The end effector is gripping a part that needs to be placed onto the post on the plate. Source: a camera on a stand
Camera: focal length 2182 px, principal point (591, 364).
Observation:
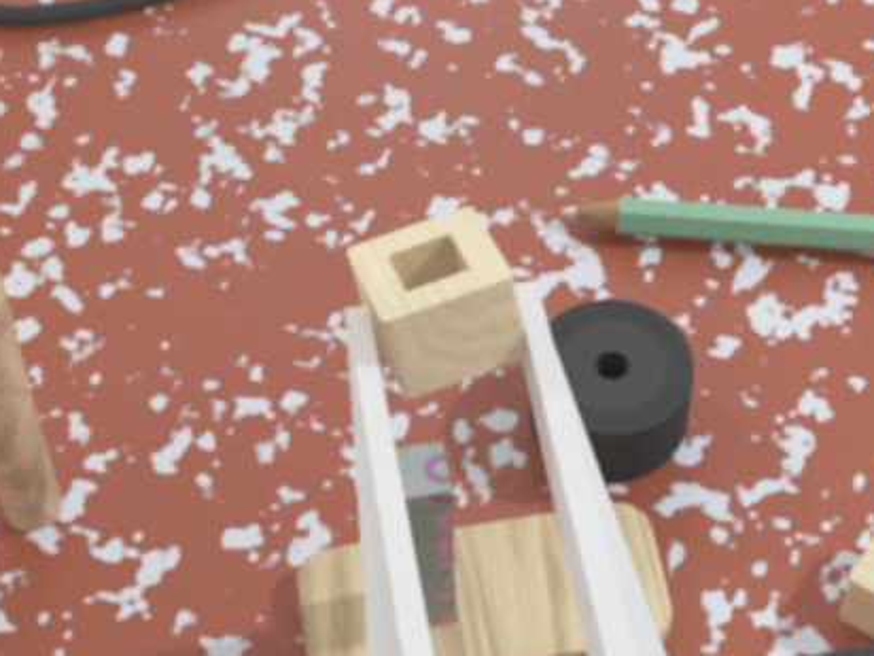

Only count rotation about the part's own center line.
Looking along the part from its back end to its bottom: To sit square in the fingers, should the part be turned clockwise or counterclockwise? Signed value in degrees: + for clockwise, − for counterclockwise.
9
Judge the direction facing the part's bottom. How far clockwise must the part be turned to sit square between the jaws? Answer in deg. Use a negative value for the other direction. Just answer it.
-9
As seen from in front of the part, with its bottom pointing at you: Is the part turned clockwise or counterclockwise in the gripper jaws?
Clockwise
